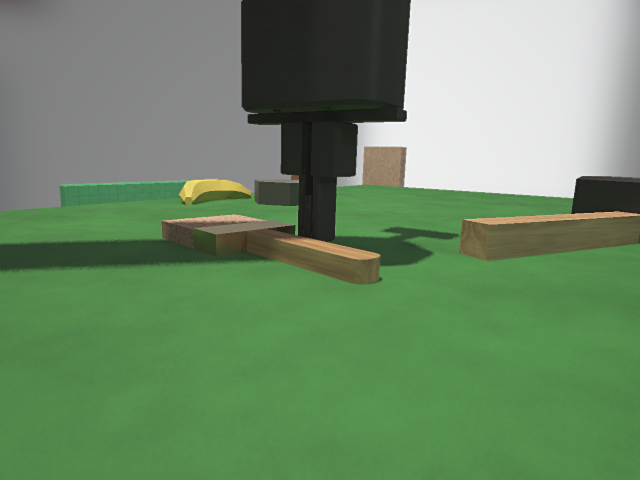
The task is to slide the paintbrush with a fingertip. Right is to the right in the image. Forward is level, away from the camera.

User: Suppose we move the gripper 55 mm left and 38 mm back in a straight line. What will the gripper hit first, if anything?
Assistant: The paintbrush
